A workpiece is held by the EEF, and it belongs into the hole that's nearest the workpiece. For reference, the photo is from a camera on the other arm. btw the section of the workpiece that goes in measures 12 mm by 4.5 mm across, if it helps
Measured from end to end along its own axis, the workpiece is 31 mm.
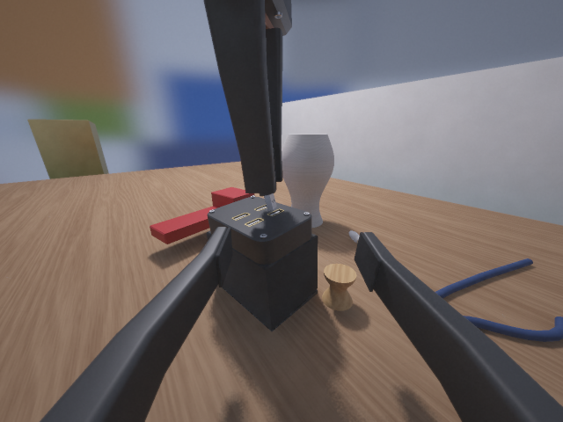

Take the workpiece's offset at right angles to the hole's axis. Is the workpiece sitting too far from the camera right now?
No
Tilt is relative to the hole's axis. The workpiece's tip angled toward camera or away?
toward
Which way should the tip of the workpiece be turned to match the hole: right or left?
Left
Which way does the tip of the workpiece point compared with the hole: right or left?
Right
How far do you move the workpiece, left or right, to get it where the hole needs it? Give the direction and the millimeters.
2.2 mm right
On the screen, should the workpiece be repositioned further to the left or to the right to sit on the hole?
It should be repositioned further to the right.
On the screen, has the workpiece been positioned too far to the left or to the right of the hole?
It has been positioned too far to the left.
